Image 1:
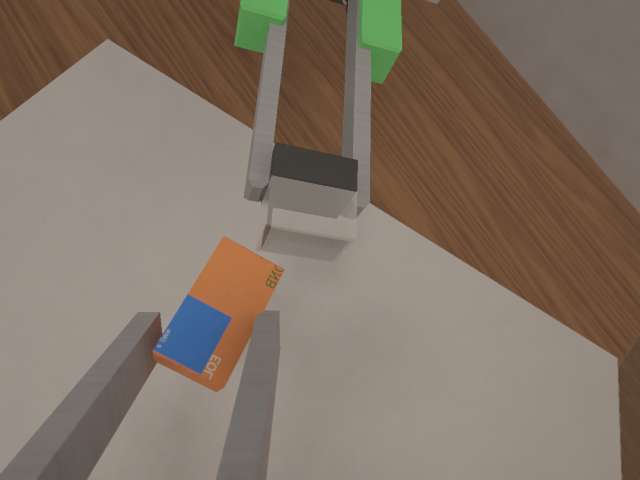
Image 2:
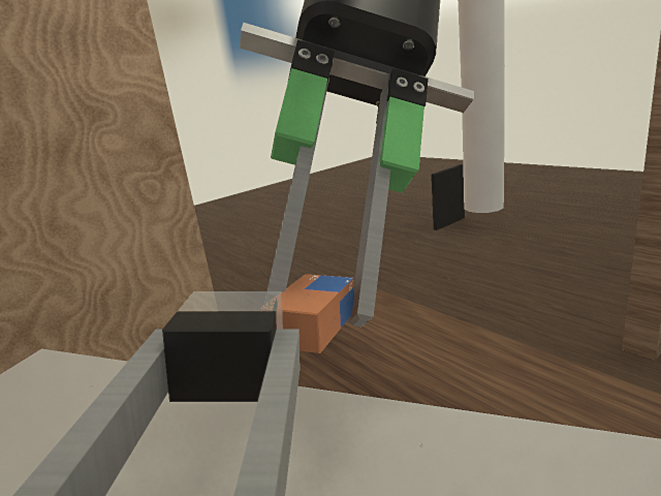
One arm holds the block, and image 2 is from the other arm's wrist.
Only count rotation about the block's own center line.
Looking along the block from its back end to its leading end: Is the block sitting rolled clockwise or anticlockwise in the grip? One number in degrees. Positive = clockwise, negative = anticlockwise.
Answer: +19.1
